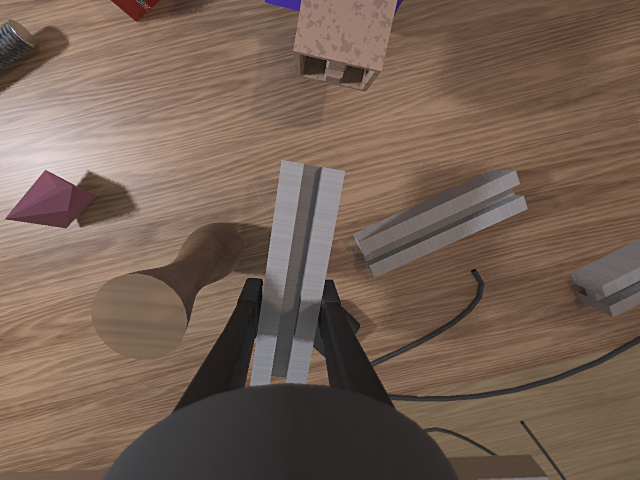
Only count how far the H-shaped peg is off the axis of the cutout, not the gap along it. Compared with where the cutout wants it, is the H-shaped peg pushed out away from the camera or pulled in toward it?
Pushed out

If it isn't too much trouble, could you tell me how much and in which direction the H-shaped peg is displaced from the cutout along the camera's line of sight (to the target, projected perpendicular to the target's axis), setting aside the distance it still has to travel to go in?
4 mm away from the camera

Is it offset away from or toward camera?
Away

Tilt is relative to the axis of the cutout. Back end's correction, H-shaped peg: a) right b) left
b

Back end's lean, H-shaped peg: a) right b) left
a

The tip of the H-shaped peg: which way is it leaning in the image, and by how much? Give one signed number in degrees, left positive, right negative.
2°

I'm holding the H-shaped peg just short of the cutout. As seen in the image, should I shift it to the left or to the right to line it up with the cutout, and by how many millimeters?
To the right, 2 mm

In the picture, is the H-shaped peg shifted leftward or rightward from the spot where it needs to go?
It's shifted leftward.

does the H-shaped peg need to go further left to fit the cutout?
no
